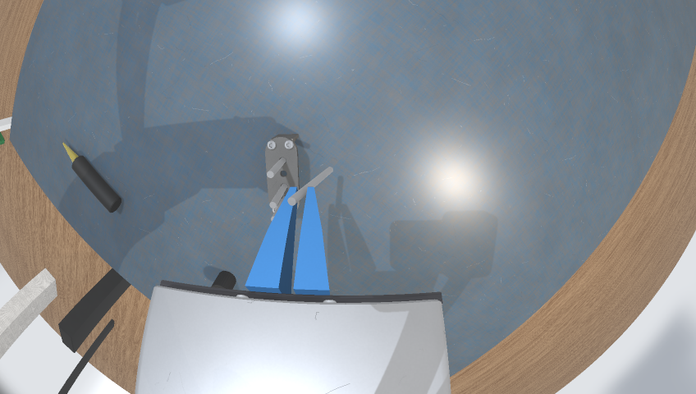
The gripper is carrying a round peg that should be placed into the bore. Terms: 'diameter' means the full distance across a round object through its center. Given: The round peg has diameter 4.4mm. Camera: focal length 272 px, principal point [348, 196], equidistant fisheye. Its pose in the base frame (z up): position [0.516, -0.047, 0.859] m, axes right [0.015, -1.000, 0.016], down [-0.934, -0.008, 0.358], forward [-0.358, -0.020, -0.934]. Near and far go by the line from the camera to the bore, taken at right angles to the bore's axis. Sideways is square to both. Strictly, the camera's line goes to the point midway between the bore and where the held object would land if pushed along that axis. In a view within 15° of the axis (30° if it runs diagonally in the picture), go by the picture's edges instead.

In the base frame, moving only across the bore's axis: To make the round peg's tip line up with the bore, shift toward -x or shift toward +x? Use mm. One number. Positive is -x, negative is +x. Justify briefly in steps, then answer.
Move to the right ≈ -29.1 mm, along [-0.44, -0.90, 0.00]
Move further from the camera ≈ 18.9 mm, along [-0.90, 0.44, 0.00]
x: -29.1 × -0.44 + 18.9 × -0.9 = -4.2 mm
So: +4.2
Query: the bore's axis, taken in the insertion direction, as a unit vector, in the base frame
[0.00, 0.00, -1.00]
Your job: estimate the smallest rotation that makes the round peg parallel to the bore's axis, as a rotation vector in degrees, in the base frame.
[14, -1, 0]
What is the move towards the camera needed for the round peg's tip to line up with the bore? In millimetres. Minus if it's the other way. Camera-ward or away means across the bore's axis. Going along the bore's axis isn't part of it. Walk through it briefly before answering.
Tip at [330, 169], bore at [283, 173]
Gap along the axis ≈ 3.0 mm
Pushed straight in, it lands at [330, 168]
Its miss has a component of 25.1 px nearer to the camera
Scale that way ≈ 1.33 px/mm
Offset = 25.1 / 1.33 = 18.9 mm
So: -18.9
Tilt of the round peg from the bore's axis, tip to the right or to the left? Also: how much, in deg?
Right, 13 degrees
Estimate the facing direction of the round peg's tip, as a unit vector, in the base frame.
[-0.01, -0.25, -0.97]
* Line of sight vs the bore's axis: 20 degrees
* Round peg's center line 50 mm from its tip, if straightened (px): [325, 194]
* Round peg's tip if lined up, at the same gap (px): [282, 175]
